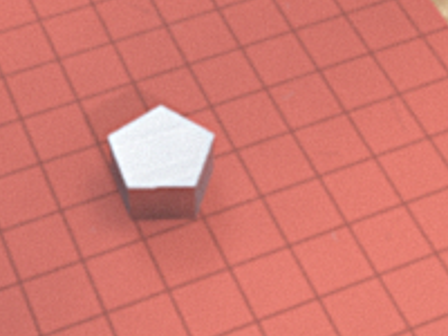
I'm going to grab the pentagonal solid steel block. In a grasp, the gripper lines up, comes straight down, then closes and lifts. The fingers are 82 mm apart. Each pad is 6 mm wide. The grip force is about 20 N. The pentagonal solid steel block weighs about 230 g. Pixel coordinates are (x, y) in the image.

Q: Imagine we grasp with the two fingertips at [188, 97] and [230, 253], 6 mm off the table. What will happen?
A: It slips out as the fingers close.
